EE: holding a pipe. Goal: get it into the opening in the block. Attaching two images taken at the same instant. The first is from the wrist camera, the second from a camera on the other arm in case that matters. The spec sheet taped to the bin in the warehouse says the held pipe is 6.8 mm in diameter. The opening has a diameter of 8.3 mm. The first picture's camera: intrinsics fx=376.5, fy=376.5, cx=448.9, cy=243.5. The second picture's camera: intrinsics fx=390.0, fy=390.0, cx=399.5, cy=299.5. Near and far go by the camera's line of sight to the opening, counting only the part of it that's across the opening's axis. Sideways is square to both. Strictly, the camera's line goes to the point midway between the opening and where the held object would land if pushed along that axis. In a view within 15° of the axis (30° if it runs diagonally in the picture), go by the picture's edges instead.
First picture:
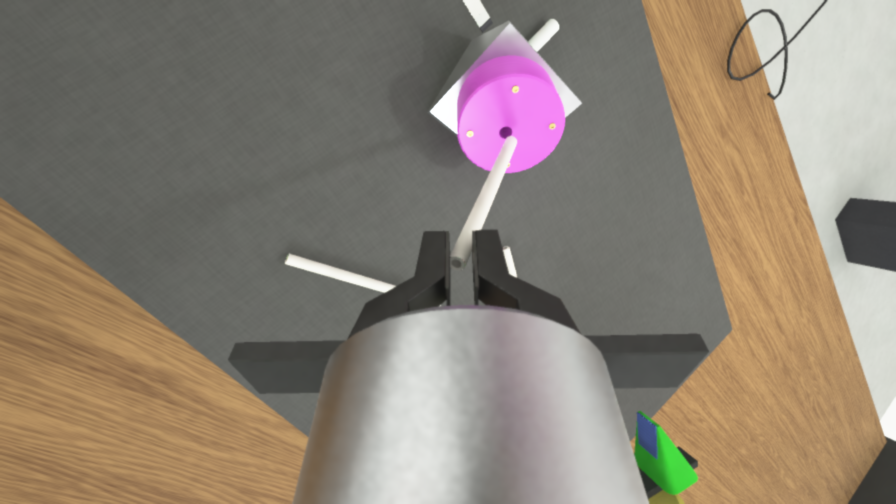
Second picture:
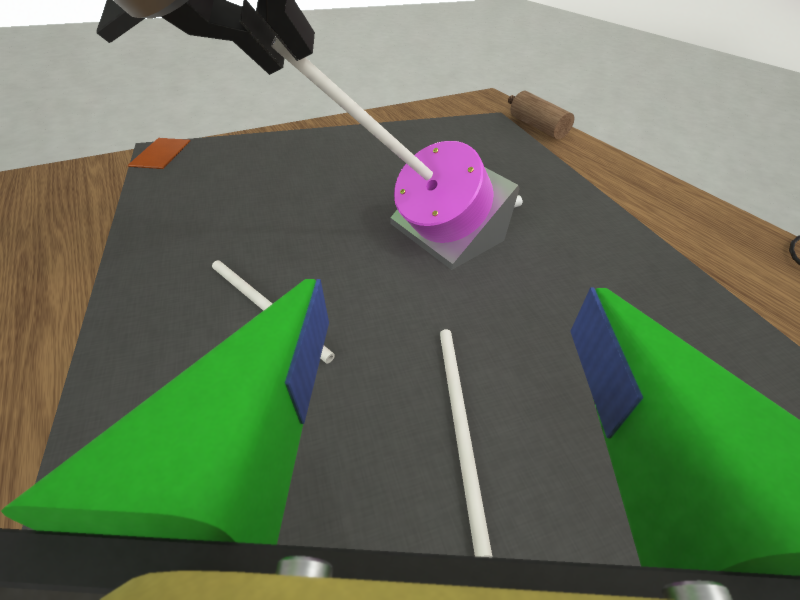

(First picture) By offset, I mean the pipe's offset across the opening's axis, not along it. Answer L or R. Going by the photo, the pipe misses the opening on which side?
R

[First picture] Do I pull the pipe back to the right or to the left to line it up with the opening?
left

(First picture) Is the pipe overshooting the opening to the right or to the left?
right

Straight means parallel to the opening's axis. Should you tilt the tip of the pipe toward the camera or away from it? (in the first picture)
toward

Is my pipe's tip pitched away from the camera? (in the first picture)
Yes.

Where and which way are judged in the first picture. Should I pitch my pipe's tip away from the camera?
No.

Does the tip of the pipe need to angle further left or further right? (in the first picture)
Further left

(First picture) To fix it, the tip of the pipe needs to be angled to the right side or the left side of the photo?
It needs to be angled to the left side.

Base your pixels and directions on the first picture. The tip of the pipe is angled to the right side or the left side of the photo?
It is angled to the right side.
